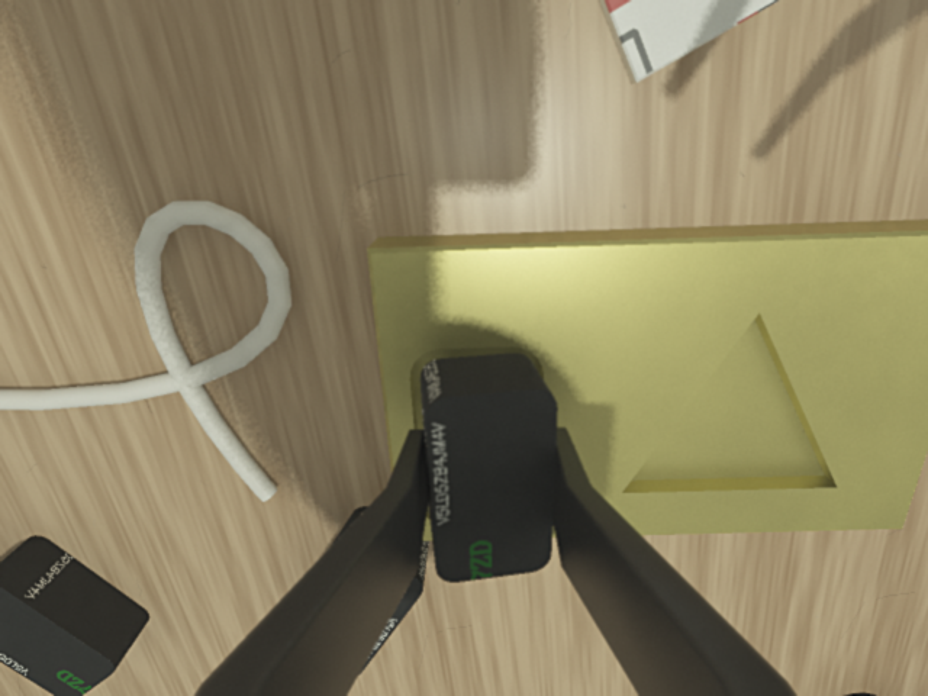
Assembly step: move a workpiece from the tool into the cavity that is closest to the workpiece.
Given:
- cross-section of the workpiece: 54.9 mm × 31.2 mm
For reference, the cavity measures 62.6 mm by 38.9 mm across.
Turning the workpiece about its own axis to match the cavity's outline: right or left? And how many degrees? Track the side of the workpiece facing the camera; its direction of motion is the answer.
Left, 1 degree
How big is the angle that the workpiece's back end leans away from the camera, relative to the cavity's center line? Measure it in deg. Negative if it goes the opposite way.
0
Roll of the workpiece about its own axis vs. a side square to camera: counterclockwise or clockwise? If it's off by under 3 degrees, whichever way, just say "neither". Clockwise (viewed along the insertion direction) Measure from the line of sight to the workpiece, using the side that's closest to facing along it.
Clockwise
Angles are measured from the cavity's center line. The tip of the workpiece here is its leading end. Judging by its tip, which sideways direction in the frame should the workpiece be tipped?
Right
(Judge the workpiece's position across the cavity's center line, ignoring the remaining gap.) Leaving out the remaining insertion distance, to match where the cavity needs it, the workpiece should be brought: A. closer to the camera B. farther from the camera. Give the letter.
B
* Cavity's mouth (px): [479, 443]
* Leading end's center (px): [479, 444]
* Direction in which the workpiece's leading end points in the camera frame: [-0.15, -0.38, 0.91]
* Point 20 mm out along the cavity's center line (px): [479, 482]
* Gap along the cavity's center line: 9 mm
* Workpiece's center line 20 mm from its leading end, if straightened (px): [479, 485]
